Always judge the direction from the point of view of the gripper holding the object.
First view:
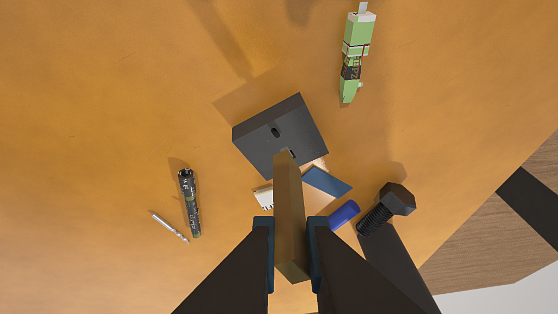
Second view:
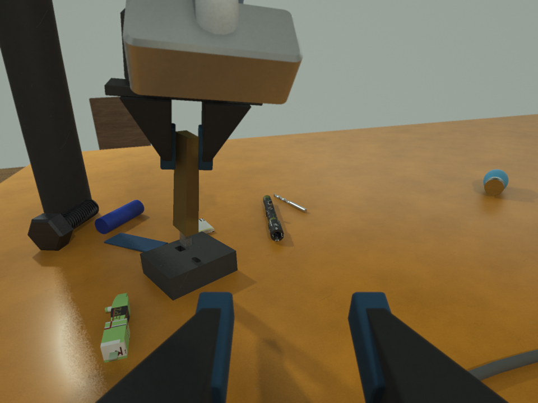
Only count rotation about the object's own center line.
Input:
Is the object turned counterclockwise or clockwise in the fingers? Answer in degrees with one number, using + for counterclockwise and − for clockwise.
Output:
28.5

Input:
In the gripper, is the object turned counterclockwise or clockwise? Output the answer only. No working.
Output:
Counterclockwise

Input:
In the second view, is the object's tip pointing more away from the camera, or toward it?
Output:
Away
